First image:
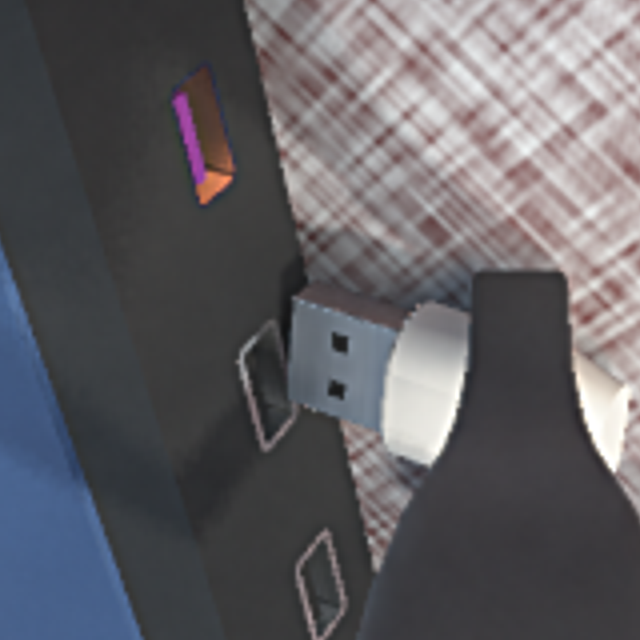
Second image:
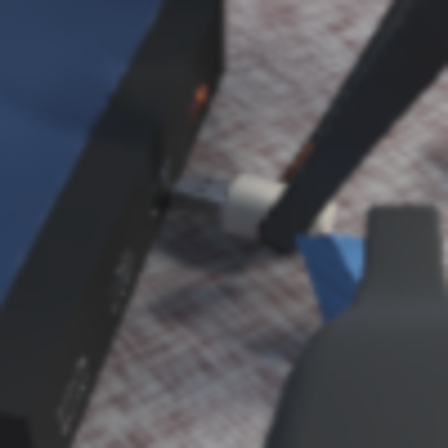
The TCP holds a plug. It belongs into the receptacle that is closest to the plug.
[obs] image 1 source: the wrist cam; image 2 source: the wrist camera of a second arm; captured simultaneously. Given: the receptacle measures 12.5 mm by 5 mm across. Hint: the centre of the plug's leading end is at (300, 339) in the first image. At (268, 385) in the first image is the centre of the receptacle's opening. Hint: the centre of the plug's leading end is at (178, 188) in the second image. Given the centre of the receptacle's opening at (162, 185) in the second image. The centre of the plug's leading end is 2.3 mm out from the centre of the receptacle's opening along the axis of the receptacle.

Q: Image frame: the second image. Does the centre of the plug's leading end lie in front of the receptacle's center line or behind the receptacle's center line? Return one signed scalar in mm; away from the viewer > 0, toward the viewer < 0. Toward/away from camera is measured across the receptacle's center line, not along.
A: 5.4
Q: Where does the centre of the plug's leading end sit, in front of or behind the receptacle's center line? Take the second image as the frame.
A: behind
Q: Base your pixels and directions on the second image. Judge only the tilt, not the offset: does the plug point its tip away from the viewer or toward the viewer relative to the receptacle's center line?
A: away
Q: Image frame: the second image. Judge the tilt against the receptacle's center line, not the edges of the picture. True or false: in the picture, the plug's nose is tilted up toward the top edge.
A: True
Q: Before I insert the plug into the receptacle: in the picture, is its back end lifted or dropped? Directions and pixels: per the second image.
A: Dropped
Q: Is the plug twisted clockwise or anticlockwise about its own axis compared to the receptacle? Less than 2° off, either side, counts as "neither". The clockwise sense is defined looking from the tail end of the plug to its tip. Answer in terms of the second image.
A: clockwise
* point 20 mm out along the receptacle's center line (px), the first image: (437, 442)
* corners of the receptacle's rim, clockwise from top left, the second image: (169, 159), (169, 178), (155, 212), (153, 193)
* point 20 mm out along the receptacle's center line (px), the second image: (254, 197)
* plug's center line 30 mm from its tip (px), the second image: (311, 222)
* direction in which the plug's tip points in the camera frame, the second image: [-0.97, -0.23, 0.09]
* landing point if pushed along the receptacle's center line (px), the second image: (167, 187)
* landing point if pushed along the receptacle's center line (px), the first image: (281, 333)
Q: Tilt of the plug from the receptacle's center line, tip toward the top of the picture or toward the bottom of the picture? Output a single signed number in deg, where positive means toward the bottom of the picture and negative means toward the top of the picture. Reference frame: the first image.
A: -0.7
